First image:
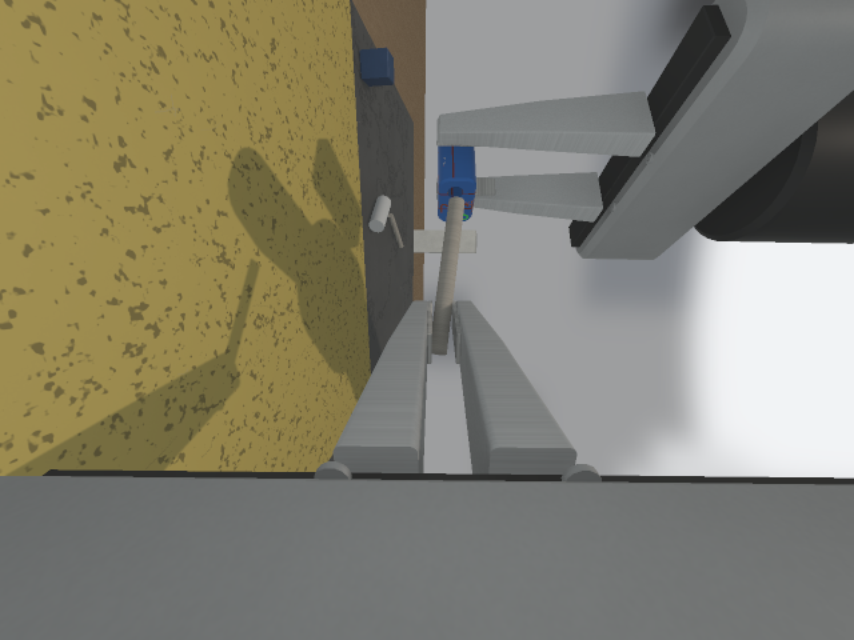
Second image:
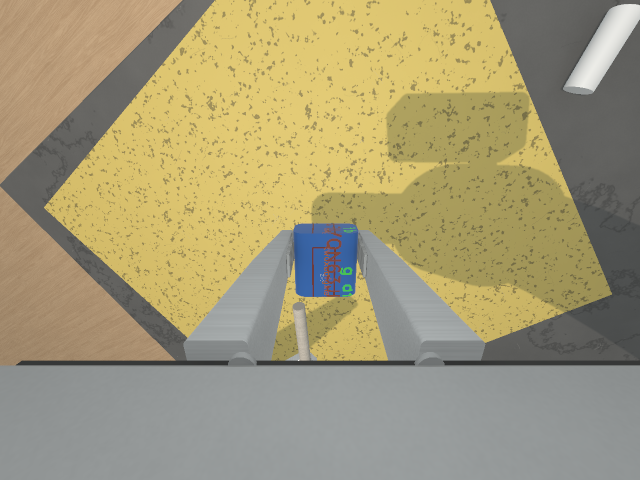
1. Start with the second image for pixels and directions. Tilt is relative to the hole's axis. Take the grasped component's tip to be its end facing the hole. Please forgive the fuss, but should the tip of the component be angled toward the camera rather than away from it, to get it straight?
No
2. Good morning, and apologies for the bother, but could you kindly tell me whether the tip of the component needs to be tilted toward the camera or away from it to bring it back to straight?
Away
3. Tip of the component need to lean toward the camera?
No
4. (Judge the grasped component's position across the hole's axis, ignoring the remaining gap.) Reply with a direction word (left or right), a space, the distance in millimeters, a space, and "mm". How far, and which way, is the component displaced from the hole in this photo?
left 7.2 mm
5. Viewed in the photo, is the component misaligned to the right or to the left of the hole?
Left
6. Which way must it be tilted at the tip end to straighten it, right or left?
right
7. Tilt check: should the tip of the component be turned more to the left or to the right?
right
